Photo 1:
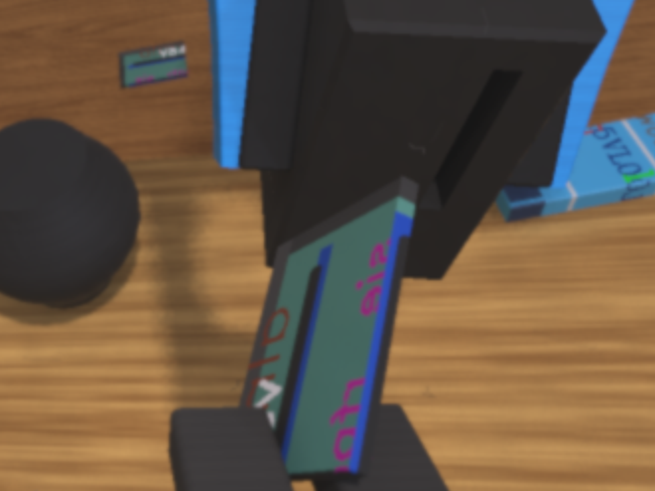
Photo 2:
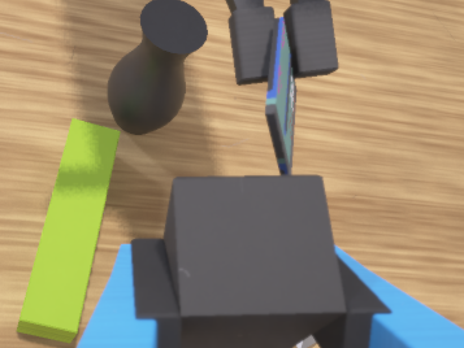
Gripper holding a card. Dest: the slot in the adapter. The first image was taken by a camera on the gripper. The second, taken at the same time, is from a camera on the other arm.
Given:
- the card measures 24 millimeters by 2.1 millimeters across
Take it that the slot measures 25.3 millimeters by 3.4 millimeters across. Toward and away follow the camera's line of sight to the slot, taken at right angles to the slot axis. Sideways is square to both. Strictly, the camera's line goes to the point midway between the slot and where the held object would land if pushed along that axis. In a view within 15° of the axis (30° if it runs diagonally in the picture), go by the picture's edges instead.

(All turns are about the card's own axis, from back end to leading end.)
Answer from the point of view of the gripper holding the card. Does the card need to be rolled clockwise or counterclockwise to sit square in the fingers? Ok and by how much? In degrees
counterclockwise, 18.9°

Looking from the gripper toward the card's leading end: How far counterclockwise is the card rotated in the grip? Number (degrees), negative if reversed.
-18.9
